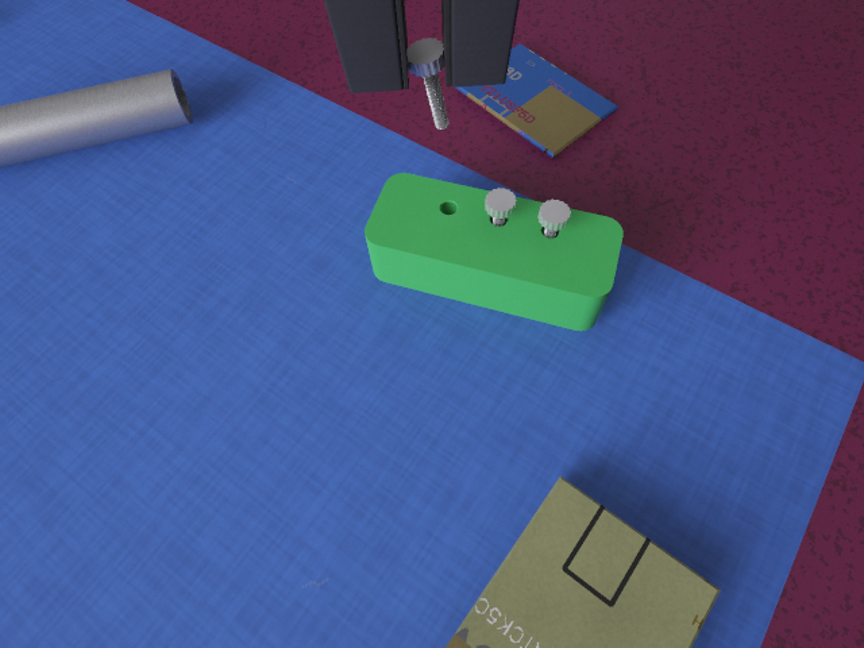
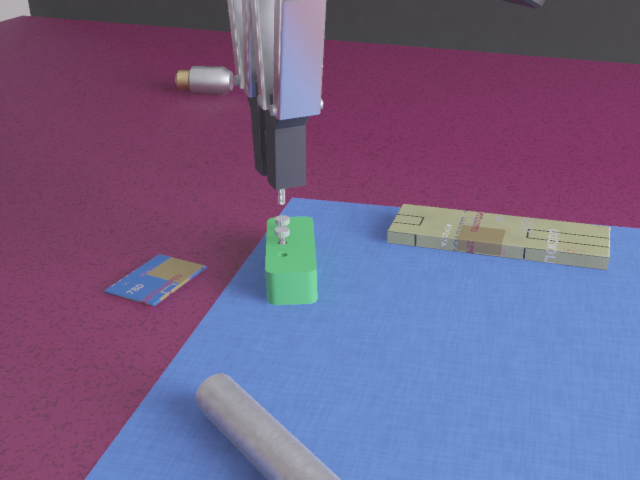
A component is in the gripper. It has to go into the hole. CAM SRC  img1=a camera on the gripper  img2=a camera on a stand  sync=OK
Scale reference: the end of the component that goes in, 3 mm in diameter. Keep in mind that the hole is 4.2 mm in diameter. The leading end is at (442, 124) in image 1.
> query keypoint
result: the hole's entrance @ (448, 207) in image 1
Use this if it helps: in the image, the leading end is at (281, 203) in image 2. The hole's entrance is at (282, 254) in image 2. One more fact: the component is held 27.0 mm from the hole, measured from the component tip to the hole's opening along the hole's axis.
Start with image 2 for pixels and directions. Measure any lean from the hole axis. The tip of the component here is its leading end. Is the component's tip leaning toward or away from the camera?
It's leaning away from the camera.
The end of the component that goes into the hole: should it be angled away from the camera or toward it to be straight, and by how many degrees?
Toward the camera, 8.6°
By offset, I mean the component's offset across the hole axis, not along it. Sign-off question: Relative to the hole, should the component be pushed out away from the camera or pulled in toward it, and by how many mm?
Out away from the camera, 0.9 mm
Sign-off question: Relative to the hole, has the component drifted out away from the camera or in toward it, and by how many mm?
In toward the camera, 0.9 mm
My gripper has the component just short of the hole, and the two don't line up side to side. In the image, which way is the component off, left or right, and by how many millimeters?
Right, 0.7 mm
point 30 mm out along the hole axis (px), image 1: (446, 111)
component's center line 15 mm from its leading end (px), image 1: (427, 63)
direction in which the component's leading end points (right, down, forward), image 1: [0.20, 0.45, 0.87]
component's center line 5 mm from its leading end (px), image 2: (281, 193)
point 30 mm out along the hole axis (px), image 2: (279, 196)
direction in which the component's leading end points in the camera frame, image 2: [-0.04, 0.82, 0.57]
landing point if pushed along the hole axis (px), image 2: (283, 255)
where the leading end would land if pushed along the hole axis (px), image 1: (444, 208)
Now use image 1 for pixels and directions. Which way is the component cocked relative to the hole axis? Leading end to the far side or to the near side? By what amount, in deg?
far side, 0.3°
